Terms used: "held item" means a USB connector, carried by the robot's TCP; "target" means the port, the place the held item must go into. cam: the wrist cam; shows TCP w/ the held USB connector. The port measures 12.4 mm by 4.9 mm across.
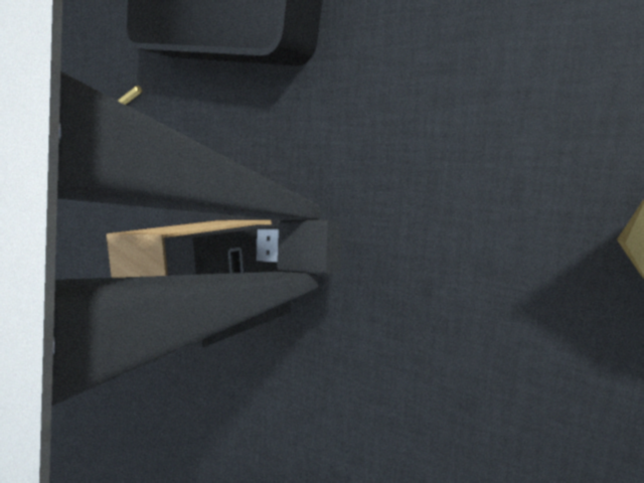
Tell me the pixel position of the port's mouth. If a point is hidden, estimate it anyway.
(236, 266)

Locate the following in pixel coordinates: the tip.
(260, 245)

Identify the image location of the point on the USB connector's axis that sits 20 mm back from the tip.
(302, 246)

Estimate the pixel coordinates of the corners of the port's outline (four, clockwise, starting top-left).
(230, 251), (239, 250), (241, 281), (232, 283)

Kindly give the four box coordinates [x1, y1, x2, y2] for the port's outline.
[230, 250, 241, 283]

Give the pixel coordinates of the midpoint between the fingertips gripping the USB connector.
(307, 246)

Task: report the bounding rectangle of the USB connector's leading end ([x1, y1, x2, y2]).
[256, 229, 265, 261]

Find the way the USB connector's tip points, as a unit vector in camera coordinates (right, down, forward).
[-0.82, -0.03, 0.57]

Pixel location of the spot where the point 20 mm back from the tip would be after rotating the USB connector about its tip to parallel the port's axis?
(302, 246)

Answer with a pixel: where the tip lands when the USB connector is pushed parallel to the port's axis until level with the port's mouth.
(243, 244)

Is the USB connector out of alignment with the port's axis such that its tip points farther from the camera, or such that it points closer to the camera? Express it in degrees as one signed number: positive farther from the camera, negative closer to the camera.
0

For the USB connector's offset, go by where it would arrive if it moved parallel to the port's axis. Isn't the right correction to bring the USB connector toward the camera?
Yes

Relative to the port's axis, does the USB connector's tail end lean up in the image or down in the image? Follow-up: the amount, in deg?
0°

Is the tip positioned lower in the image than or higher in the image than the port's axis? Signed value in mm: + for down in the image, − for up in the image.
-8.7

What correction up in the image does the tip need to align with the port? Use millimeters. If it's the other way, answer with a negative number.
-8.7

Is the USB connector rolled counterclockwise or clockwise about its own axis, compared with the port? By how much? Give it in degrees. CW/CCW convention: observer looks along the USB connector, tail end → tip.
9° clockwise

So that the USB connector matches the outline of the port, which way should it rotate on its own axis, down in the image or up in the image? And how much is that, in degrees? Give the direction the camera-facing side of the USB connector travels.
9° down

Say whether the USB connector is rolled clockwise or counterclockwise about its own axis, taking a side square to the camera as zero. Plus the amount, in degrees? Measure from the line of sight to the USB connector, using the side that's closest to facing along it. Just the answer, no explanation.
0°
